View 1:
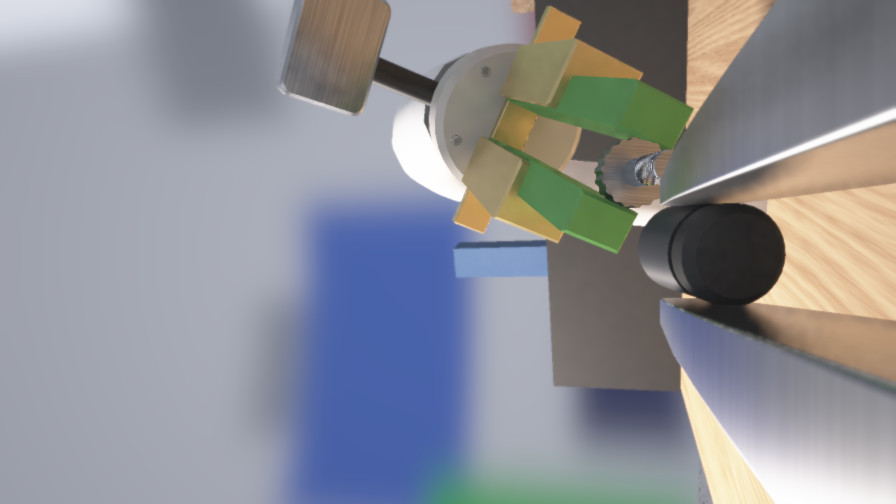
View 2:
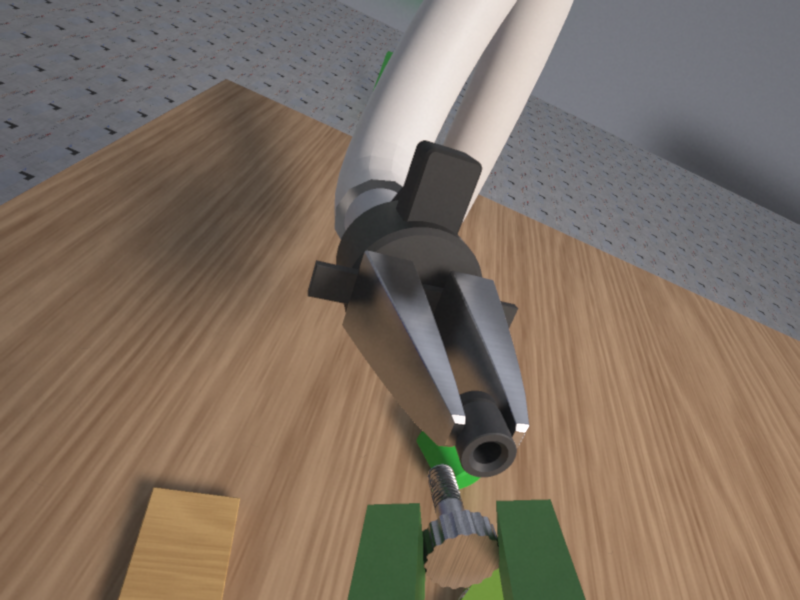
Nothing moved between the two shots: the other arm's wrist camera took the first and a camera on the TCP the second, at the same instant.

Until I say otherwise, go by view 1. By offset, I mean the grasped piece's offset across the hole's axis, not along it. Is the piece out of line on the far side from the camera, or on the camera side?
On the far side from the camera, 1.8 mm.

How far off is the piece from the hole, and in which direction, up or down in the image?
18.2 mm up

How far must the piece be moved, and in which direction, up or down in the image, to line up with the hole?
18.2 mm down

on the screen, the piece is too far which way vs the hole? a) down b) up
b
